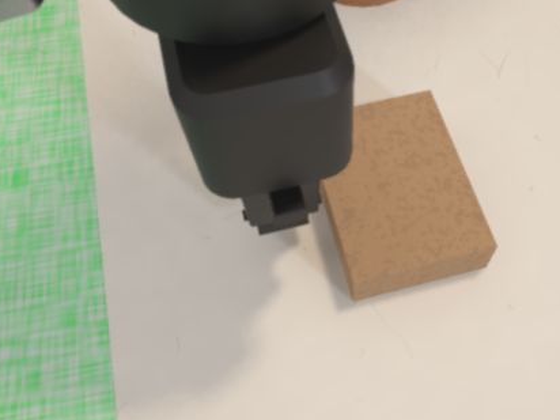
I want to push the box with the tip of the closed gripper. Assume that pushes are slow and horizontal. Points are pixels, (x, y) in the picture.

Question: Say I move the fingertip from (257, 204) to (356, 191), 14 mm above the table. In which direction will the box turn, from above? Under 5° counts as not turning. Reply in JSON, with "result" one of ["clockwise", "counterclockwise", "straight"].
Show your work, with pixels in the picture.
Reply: In the picture, it goes mostly right.
The center of mass is at (393, 191).
The push's line passes through the center of mass.
Pushing right, through the center of mass, slides it with almost no turn.
Answer: {"result": "straight"}
